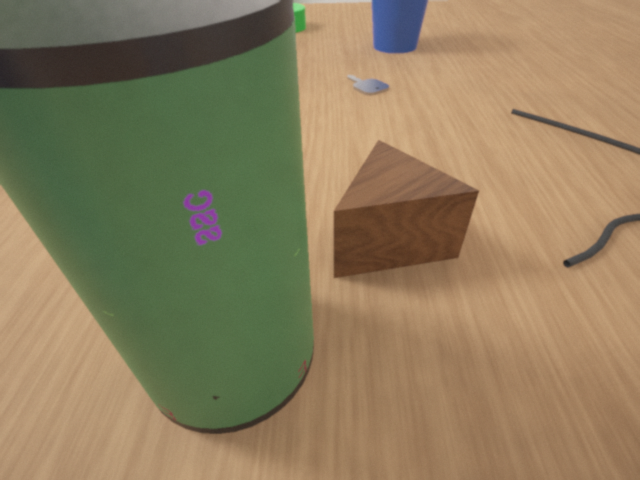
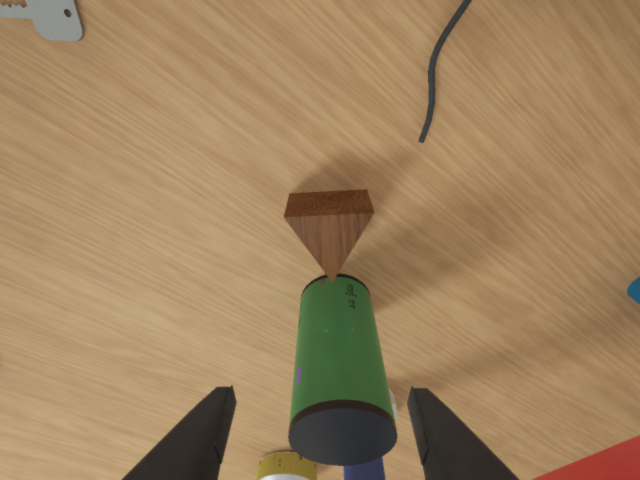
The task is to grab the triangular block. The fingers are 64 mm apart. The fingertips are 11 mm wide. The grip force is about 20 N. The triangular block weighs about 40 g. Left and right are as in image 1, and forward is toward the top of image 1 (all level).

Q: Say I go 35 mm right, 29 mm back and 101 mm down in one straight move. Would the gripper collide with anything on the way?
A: No
